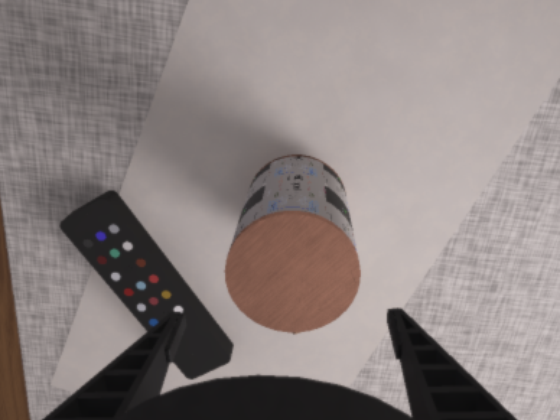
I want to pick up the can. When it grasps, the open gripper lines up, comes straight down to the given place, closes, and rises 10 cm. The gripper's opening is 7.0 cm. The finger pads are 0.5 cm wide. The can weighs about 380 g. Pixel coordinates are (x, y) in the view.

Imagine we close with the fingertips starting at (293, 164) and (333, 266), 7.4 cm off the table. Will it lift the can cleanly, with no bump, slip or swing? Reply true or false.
false
